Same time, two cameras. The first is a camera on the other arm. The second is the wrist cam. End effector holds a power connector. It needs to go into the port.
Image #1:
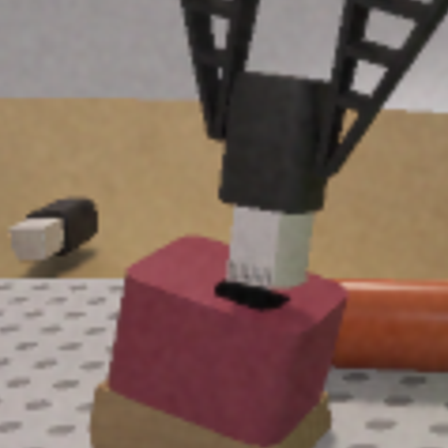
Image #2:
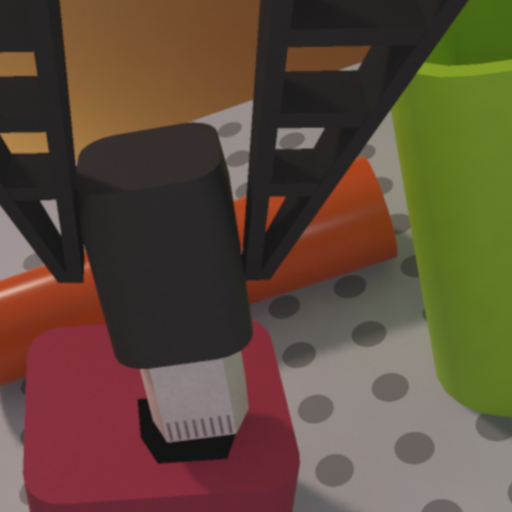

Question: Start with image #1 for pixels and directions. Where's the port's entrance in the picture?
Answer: (249, 294)
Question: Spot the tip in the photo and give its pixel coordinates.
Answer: (261, 281)
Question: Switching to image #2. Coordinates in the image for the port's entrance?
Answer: (188, 427)
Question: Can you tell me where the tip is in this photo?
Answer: (200, 409)
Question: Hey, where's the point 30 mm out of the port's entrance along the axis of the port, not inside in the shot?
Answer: (190, 279)
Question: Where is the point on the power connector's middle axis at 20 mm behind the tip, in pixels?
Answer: (177, 302)
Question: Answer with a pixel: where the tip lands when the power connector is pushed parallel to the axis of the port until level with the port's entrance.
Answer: (200, 425)
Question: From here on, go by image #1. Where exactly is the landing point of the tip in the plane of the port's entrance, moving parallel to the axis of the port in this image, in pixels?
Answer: (257, 297)
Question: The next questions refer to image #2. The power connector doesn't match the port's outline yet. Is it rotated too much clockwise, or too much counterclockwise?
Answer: It's rotated too much clockwise.
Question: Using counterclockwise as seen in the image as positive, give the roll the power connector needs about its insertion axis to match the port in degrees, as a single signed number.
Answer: 4
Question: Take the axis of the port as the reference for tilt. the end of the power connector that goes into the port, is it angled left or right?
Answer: right
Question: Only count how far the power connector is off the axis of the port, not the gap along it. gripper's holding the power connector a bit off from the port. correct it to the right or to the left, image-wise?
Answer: to the left
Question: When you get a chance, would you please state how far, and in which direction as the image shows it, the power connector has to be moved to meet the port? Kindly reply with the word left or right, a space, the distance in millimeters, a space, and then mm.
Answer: left 1.8 mm
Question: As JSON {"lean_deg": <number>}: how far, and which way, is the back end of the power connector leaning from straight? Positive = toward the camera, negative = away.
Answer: {"lean_deg": -7}
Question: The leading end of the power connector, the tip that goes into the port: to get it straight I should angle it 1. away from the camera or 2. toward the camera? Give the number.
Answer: 1
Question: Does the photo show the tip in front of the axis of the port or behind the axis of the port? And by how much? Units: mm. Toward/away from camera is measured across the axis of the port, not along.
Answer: 0.4 mm behind
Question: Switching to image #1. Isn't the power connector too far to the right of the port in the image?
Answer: Yes
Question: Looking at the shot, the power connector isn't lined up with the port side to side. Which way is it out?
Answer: Right
